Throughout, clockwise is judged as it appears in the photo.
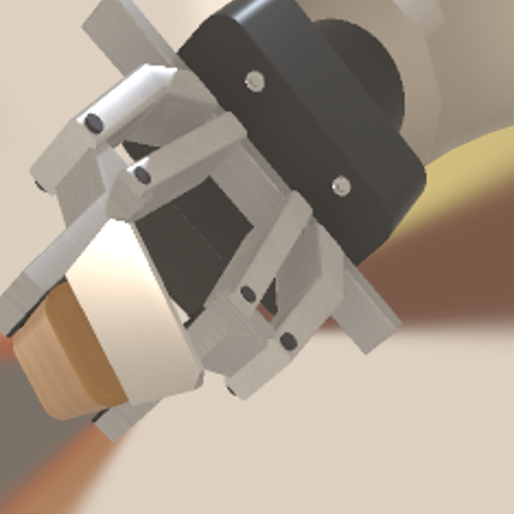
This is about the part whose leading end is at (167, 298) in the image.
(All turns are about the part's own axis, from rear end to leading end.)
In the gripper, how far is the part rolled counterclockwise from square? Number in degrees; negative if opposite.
-19

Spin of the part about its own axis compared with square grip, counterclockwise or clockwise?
clockwise
